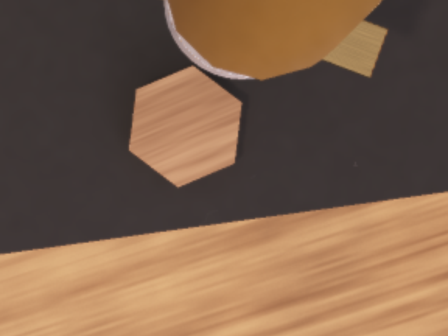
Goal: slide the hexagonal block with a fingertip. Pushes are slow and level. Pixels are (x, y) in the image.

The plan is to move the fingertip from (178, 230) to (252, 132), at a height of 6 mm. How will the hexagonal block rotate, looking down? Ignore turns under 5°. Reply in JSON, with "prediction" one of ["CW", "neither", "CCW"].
{"prediction": "CCW"}
